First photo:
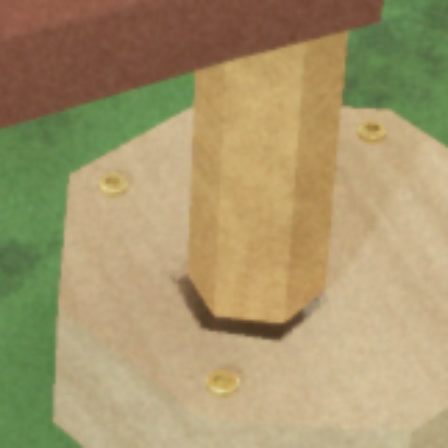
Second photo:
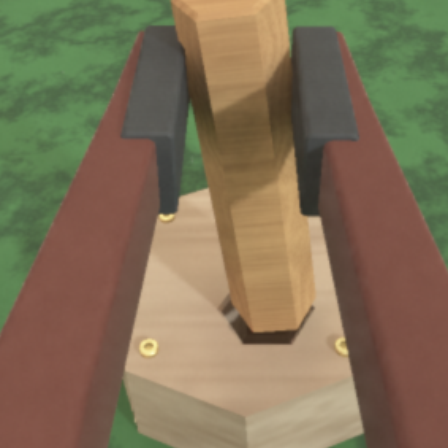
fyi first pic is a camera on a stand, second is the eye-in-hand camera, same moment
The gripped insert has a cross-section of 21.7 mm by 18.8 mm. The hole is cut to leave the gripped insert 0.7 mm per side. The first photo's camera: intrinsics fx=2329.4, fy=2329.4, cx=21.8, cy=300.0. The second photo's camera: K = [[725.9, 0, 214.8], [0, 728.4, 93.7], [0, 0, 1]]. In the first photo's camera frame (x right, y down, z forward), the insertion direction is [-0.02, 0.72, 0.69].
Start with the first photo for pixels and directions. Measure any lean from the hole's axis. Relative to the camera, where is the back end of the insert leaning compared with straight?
Away from the camera
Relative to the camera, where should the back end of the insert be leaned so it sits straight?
Toward the camera
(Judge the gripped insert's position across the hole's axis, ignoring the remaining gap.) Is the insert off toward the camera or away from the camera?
toward the camera
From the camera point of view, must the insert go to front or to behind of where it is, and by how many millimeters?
To behind, 2.1 mm
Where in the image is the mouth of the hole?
(249, 287)
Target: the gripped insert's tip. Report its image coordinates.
(255, 286)
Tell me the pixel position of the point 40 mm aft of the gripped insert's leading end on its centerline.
(269, 73)
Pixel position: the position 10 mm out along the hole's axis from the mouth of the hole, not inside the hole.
(255, 240)
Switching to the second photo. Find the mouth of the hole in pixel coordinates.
(265, 308)
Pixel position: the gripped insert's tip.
(274, 302)
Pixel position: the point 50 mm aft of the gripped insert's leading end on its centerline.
(250, 152)
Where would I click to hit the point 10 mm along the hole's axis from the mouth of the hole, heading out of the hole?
(264, 282)
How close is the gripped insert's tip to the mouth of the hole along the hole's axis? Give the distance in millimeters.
2.3 mm
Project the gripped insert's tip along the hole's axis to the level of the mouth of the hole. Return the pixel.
(274, 308)
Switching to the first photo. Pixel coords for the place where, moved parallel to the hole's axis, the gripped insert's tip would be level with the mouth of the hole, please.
(254, 297)
